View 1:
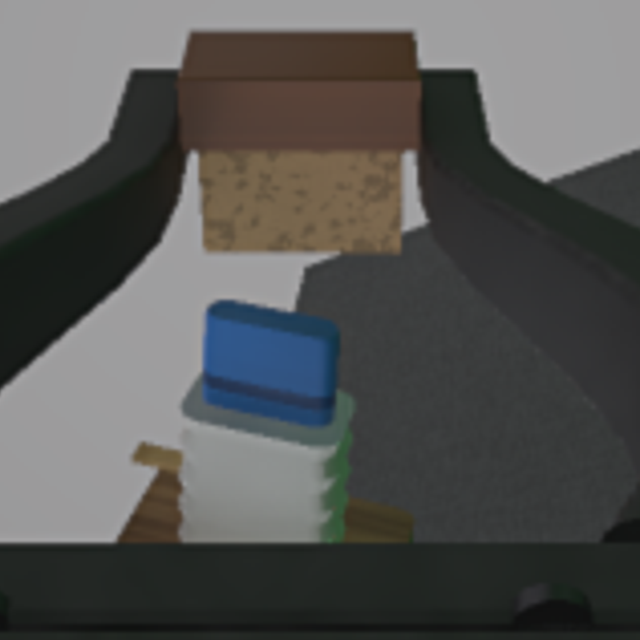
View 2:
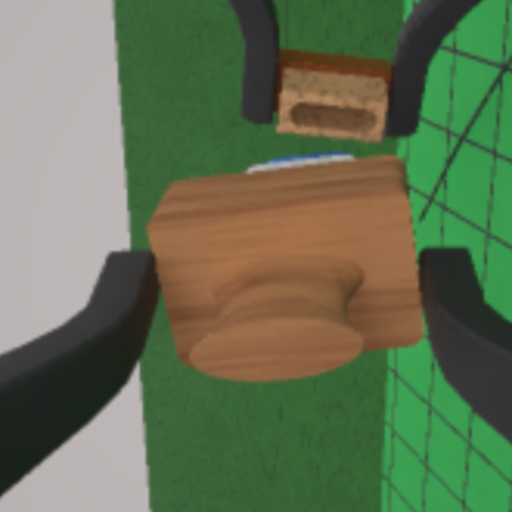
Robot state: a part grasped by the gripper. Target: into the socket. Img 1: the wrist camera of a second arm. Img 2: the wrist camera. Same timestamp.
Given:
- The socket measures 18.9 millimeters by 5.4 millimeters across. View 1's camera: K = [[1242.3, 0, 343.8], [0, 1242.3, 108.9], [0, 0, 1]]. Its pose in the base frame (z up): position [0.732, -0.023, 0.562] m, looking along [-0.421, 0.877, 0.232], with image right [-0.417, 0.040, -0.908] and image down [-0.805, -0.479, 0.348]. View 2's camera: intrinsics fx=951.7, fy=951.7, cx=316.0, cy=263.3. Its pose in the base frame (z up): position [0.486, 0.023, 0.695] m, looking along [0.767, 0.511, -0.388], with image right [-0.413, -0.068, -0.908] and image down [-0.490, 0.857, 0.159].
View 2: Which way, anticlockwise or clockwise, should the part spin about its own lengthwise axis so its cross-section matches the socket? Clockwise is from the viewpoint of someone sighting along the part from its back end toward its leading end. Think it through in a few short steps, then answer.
Across its leading end, its midline runs from (267, 171) to (351, 160)
Matched to the socket, that would run from (267, 160) to (351, 171)
So it's rolled about 15° anticlockwise
So: Clockwise

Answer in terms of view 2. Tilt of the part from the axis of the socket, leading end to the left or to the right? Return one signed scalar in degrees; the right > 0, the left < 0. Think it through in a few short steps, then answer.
Leading end at (309, 166)
50 mm back along its center line: (289, 274)
If it were straight, that would be at (306, 299)
The difference has a component of 16.3 px to the left
At about 6.33 px/mm, that's 16.3 / 6.33 = 2.6 mm
Its back end leans asin(2.6 / 50) = 3° that way, so its leading end points to the right
So: 3

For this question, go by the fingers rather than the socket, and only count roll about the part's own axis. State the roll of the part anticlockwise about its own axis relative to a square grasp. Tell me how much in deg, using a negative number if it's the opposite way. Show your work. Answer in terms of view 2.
Across its leading end, its midline runs from (267, 171) to (351, 160)
Square in the fingers, that would run from (267, 165) to (351, 166)
So it's rolled about 8° anticlockwise
So: 8

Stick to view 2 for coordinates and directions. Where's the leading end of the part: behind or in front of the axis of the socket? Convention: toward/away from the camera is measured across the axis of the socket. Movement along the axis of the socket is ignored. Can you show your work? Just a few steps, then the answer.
View 2: leading end at (309, 166), socket at (332, 117)
View 1: leading end at (272, 318), socket at (303, 232)
Let g be the gap along the axis, d the offset away from view 2's camera, and s the offset to the right in view 2
s ≈ -5.0 mm
In view 2 it looks 9.6 mm out along the axis: 0.38 g + 0.93 d + 0.03 s = 9.6
In view 1 it looks 11.0 mm out along the axis: 0.83 g - 0.56 d + 0.09 s = 11.0
Solving: g = 16.4 mm, d = 3.8 mm
So: Behind

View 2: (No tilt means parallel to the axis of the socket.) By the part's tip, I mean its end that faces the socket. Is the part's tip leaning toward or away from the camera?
It's leaning away from the camera.
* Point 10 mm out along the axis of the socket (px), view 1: (305, 299)
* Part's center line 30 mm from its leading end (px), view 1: (264, 499)
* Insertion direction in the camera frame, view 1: [0.00, -0.88, -0.48]
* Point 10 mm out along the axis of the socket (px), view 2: (333, 135)
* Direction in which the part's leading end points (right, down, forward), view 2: [0.05, -0.43, 0.90]
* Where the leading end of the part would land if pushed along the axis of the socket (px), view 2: (310, 134)
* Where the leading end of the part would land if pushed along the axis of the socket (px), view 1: (268, 212)

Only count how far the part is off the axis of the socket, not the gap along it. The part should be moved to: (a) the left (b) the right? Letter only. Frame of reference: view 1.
b
